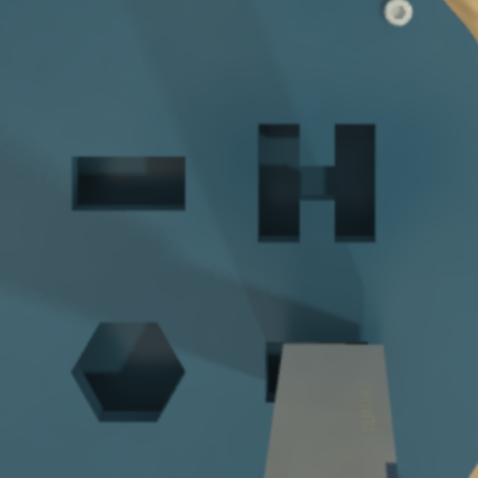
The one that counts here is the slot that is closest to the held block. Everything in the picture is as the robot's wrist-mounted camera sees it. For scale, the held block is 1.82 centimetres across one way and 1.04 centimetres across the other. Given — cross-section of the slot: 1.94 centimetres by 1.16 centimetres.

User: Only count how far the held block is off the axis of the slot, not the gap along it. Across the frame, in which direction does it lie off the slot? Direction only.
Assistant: right
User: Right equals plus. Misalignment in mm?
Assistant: 3.1 mm
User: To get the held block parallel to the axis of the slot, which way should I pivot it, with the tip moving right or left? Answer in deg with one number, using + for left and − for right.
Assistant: 0.7
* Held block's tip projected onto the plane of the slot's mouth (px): [333, 359]
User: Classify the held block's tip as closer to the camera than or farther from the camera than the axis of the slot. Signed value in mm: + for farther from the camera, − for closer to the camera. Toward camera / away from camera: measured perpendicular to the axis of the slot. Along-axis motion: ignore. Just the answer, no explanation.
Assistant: -2.4
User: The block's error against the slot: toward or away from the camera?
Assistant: Toward
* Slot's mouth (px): [316, 372]
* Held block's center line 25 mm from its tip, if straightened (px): [334, 449]
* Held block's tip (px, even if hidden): [333, 370]
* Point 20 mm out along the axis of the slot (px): [314, 432]
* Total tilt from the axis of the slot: 0.7°
